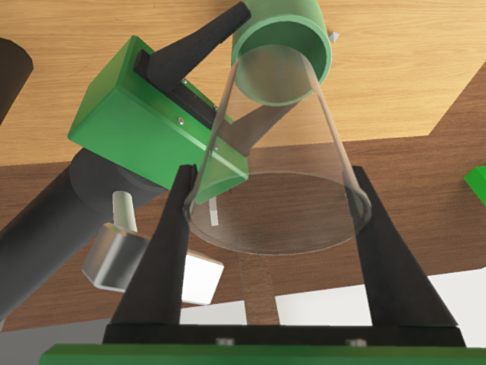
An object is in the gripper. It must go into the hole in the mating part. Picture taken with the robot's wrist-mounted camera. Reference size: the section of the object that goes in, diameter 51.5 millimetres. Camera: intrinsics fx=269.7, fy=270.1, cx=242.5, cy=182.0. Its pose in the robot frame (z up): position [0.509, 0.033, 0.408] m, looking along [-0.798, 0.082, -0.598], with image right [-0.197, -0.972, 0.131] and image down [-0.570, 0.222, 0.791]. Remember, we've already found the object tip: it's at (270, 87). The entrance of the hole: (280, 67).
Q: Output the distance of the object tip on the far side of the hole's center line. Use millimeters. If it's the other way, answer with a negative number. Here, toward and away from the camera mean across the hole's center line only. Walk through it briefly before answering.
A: Tip at (270, 87), hole at (280, 67)
Gap along the axis ≈ 12.2 mm
Pushed straight in, it lands at (269, 74)
Its miss has a component of 5.0 px away from the camera
Scale that way ≈ 1.45 px/mm
Offset = 5.0 / 1.45 = 3.4 mm
So: 3.4
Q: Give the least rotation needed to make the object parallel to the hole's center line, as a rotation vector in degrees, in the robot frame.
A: [1, -2, 0]
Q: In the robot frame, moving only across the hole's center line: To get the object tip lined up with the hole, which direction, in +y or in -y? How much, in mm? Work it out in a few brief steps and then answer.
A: Move right ≈ 6.7 mm, along [-0.03, -0.99, 0.16]
Move away from the camera ≈ -3.5 mm, along [-1.00, 0.02, -0.05]
y: 6.7 × -0.99 + -3.5 × 0.02 = -6.7 mm
So: -y, 6.7 mm
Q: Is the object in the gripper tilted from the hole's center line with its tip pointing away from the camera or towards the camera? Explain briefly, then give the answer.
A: Tip at (270, 87)
50 mm back along its center line: (272, 152)
If it were straight, that would be at (274, 153)
The difference has a component of 1.8 px towards the camera
At about 1.29 px/mm, that's 1.8 / 1.29 = 1.4 mm
Its rear end leans asin(1.4 / 50) = 2° that way, so its tip points away from the camera
So: Away
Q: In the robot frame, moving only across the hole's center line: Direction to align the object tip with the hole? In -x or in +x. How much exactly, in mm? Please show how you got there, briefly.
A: Move right ≈ 6.7 mm, along [-0.03, -0.99, 0.16]
Move away from the camera ≈ -3.5 mm, along [-1.00, 0.02, -0.05]
x: 6.7 × -0.03 + -3.5 × -1.0 = 3.3 mm
So: +x, 3.3 mm
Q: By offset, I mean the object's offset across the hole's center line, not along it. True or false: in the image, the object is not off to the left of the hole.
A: False
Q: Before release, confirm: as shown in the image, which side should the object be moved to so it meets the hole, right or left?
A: Right
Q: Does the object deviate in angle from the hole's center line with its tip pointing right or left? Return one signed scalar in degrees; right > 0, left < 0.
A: 1
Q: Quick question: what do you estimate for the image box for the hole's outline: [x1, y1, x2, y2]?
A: [235, 21, 326, 103]
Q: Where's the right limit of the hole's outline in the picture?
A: (326, 61)
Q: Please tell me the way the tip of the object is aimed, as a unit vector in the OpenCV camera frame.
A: [0.04, -0.83, 0.56]
